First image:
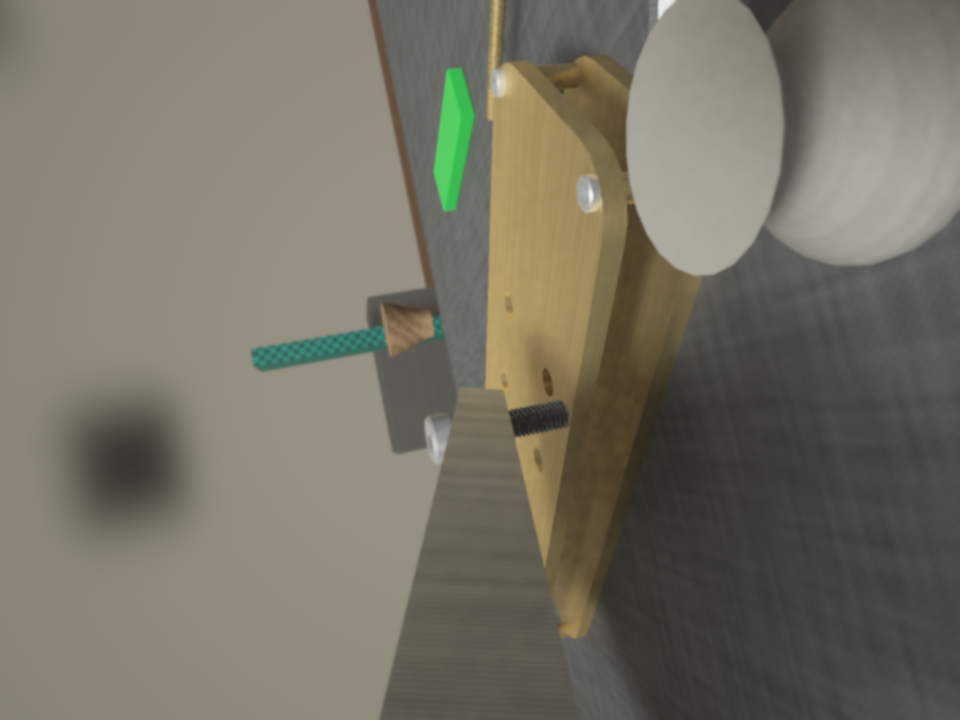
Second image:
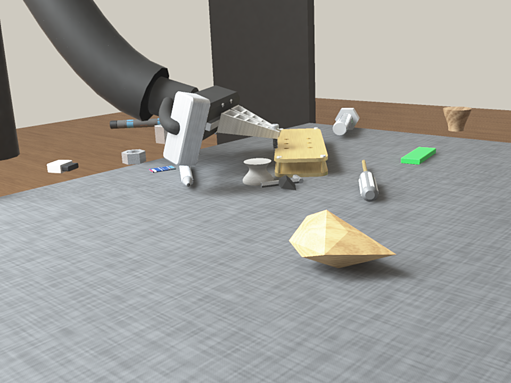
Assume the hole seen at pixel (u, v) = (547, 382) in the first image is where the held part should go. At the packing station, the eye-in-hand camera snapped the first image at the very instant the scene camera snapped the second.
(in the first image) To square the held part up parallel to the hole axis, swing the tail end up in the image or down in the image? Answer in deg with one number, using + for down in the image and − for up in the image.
+1
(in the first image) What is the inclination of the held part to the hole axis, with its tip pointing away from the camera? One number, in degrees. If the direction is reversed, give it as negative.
+2
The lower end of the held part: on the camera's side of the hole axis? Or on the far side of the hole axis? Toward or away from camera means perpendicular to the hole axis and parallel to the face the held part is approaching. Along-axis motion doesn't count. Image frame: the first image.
camera's side
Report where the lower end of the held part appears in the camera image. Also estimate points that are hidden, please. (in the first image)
(564, 413)
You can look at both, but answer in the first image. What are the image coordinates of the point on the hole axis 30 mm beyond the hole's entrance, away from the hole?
(413, 409)
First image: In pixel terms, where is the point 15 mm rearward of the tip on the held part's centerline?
(493, 427)
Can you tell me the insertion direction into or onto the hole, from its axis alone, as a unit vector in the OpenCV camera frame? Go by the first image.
[0.96, -0.18, 0.21]
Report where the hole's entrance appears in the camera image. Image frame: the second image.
(286, 148)
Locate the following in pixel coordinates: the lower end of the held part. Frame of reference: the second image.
(275, 148)
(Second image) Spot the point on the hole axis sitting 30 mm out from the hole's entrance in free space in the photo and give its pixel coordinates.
(285, 122)
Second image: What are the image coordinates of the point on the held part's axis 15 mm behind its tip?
(274, 135)
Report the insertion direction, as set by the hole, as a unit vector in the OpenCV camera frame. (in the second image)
[0.04, 0.96, 0.27]
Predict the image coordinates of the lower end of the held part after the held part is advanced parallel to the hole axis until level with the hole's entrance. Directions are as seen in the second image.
(275, 149)
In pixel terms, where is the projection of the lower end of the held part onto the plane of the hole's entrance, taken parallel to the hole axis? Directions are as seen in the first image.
(571, 412)
